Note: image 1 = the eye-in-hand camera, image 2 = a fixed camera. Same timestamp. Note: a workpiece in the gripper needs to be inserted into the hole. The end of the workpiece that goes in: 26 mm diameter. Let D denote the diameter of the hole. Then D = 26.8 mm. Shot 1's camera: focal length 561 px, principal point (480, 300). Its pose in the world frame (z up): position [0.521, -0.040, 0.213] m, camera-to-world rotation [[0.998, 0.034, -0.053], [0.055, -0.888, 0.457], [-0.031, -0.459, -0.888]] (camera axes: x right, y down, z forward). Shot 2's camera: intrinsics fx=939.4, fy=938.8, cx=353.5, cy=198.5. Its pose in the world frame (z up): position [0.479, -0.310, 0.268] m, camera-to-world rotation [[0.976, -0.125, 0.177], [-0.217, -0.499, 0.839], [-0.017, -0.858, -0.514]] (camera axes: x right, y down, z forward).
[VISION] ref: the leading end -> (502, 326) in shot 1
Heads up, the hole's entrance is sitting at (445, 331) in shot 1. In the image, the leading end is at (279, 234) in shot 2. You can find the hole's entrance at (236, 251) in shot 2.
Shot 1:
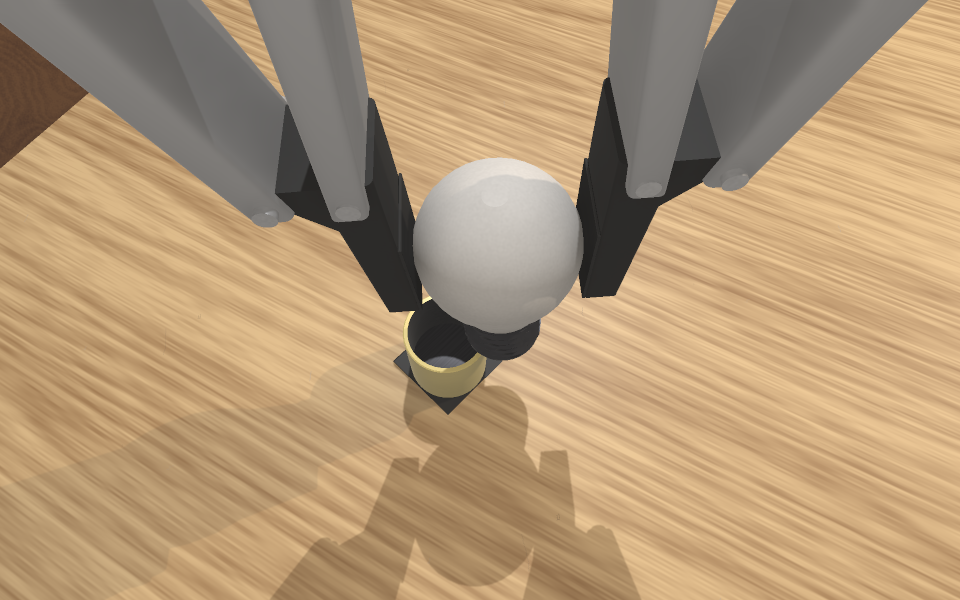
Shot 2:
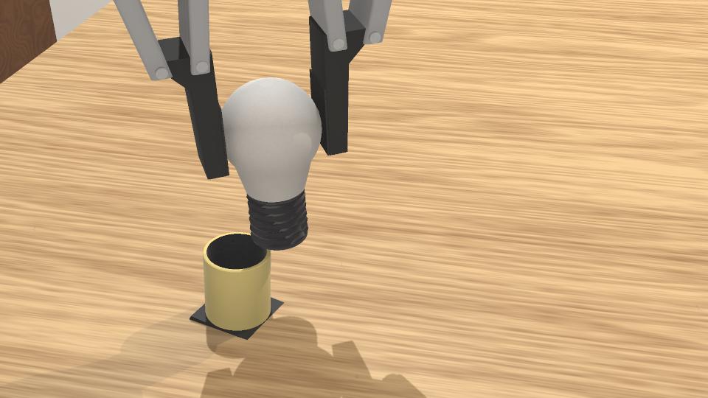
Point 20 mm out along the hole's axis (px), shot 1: (443, 308)
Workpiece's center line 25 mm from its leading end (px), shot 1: (500, 294)
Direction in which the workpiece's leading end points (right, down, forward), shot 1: [0.06, 0.42, 0.90]
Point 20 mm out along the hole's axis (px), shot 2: (236, 213)
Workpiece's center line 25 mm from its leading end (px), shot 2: (275, 187)
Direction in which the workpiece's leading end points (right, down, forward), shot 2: [0.03, 0.83, 0.55]
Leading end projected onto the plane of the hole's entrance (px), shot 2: (279, 246)
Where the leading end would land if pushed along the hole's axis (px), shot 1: (501, 333)

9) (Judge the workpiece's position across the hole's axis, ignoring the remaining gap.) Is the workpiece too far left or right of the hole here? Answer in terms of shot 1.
right

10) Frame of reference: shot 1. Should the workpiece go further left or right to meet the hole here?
left

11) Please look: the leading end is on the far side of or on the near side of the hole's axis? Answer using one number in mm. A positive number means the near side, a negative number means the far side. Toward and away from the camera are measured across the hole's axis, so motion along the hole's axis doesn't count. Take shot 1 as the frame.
0.1

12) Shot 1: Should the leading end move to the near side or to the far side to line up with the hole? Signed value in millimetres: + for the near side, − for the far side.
-0.1

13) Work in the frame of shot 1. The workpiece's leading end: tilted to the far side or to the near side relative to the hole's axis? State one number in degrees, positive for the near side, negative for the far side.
0.7

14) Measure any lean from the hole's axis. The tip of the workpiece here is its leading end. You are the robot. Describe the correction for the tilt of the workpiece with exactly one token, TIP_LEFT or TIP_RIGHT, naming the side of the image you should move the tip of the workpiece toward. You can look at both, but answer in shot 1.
TIP_LEFT

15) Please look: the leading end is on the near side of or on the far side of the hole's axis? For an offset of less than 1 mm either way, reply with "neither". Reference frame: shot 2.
Far side

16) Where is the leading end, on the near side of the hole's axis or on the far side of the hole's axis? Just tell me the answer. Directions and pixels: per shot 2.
Far side

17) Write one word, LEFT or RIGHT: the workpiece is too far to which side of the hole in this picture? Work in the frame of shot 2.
RIGHT

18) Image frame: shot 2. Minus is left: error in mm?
19.0 mm
